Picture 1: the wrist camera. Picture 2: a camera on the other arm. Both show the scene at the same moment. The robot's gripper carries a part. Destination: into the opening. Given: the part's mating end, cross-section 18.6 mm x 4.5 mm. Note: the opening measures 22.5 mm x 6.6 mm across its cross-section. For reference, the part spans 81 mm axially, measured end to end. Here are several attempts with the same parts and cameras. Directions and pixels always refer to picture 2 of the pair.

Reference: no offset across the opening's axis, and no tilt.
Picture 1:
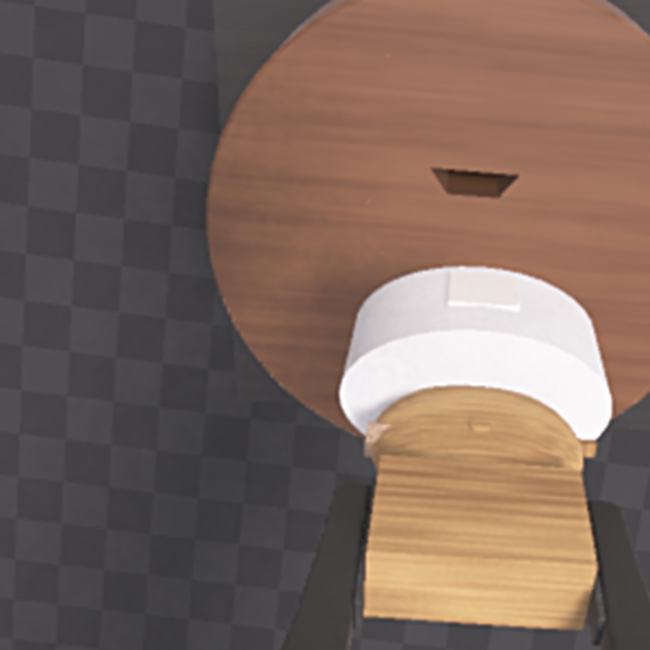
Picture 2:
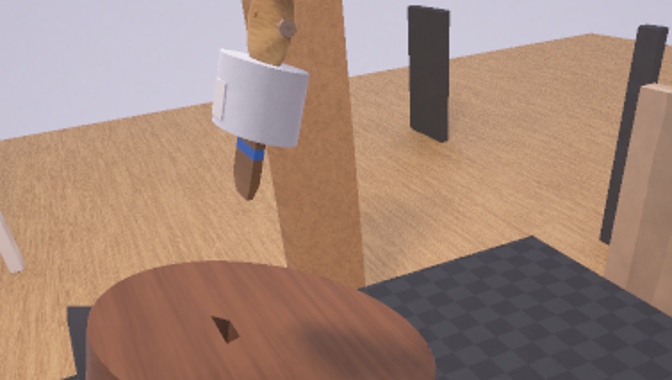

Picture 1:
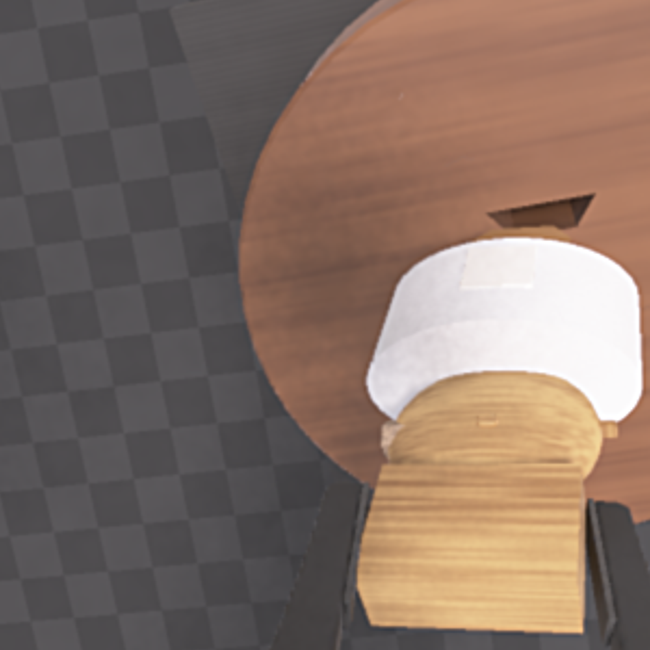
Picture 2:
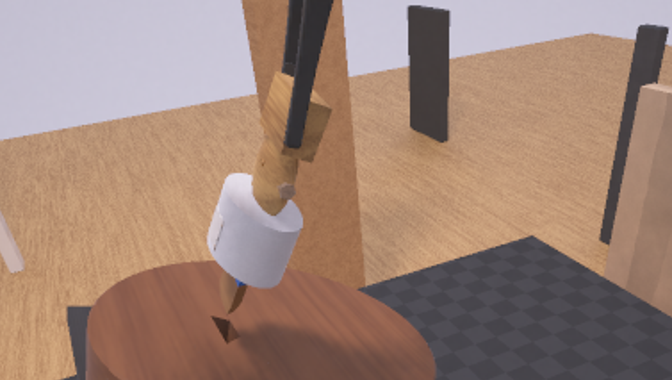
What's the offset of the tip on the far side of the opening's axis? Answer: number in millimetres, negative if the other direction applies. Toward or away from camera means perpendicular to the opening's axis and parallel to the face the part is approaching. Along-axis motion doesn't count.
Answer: -4.9
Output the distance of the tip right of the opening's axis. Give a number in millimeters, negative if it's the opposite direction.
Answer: -1.0
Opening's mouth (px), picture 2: (226, 328)

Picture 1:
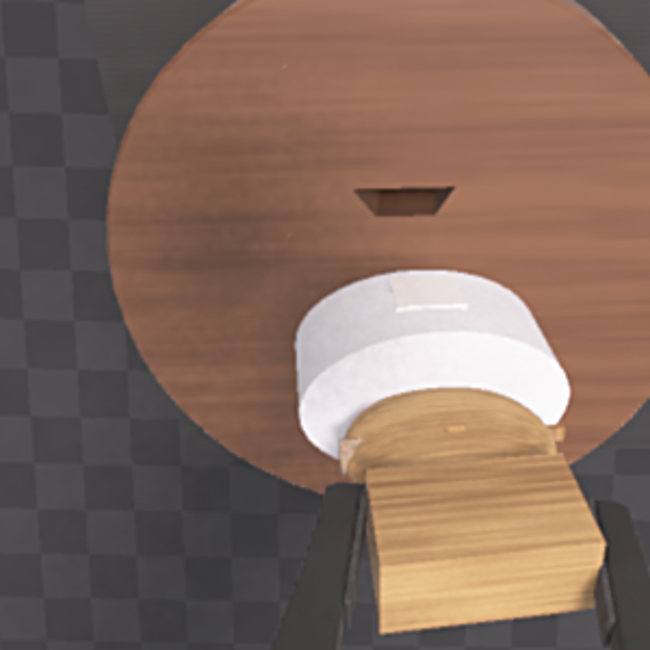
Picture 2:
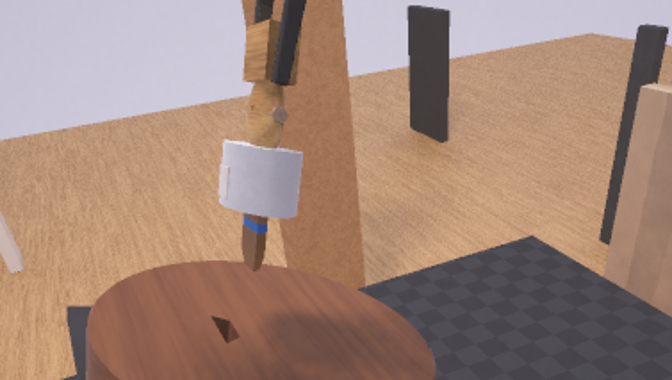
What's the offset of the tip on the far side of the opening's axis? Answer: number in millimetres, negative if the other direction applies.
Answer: 2.1
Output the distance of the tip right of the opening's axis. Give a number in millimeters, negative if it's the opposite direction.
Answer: 6.2
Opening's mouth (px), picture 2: (226, 328)

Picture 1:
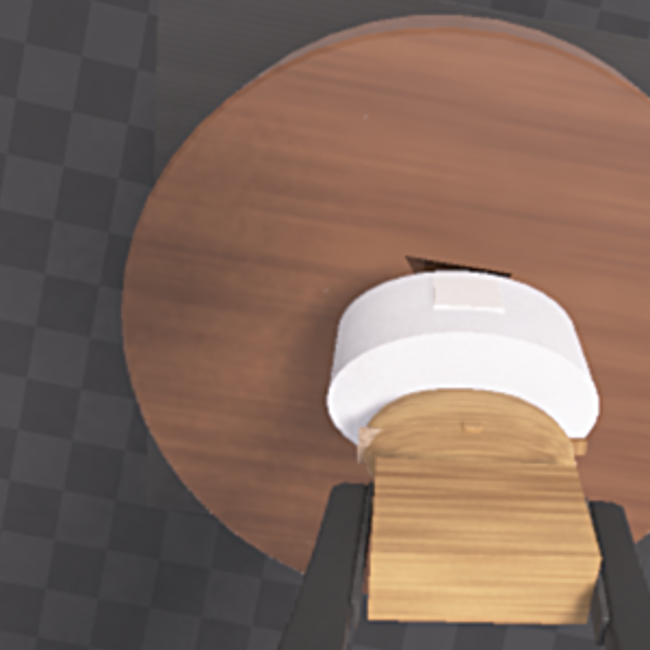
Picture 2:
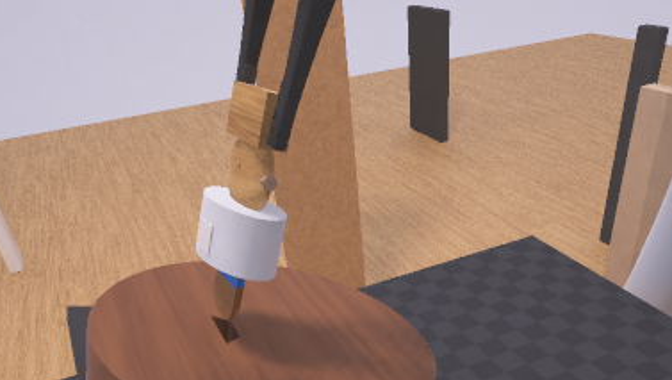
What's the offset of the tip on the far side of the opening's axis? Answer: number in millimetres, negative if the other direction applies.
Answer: -1.5
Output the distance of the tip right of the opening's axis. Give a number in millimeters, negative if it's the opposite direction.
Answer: -1.1
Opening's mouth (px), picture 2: (226, 328)

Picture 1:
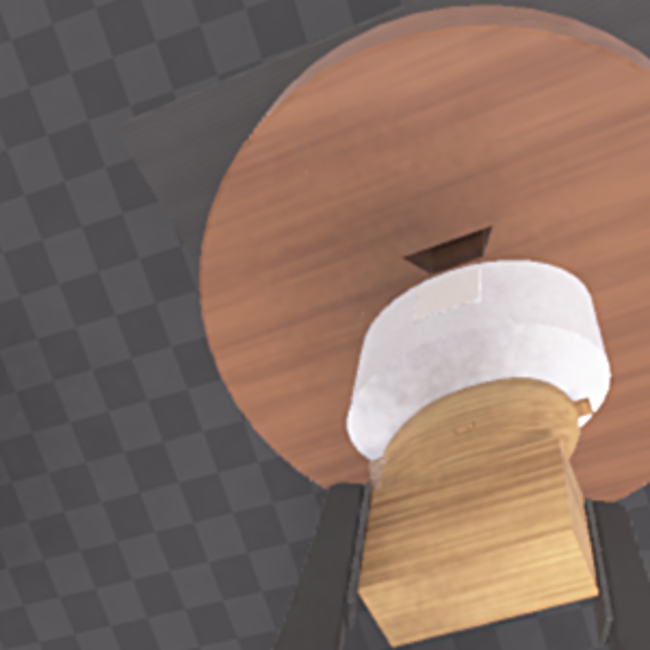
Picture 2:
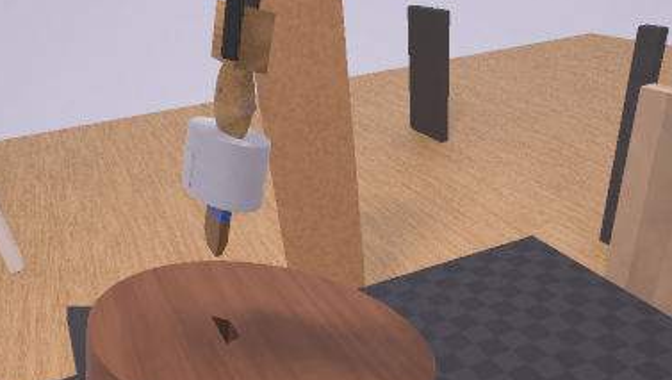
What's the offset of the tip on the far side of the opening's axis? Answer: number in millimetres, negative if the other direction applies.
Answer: 5.4
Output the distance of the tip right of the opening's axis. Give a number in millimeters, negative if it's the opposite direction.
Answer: -7.9
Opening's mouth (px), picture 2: (226, 328)

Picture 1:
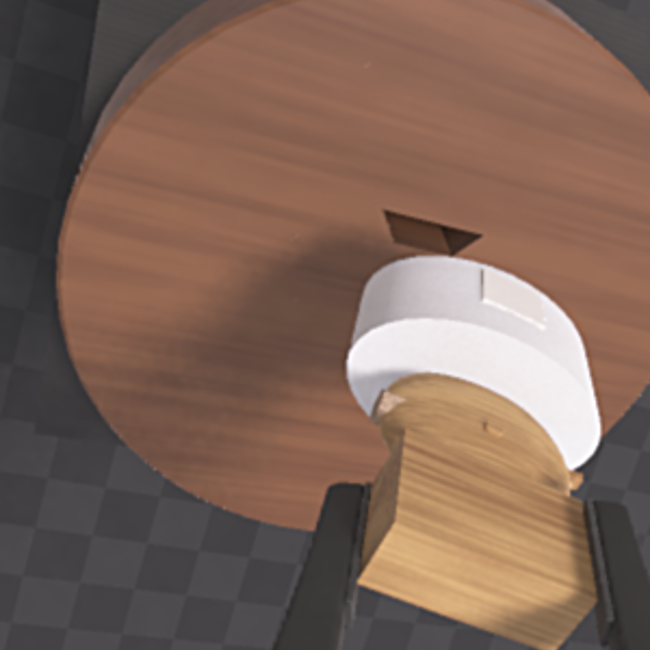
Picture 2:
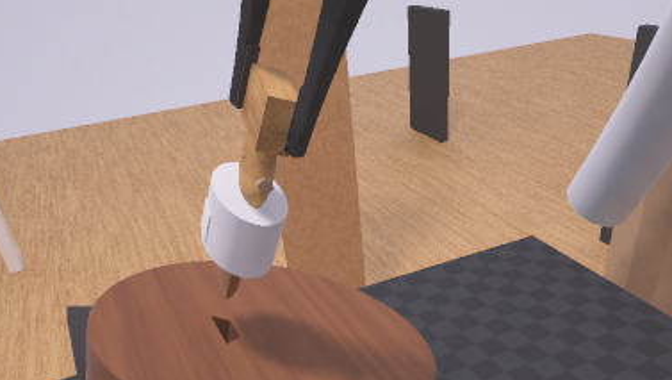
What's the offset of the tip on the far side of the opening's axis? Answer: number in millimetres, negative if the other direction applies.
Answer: 7.3
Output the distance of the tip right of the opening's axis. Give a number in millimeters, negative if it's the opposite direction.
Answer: -2.1
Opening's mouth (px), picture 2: (226, 328)
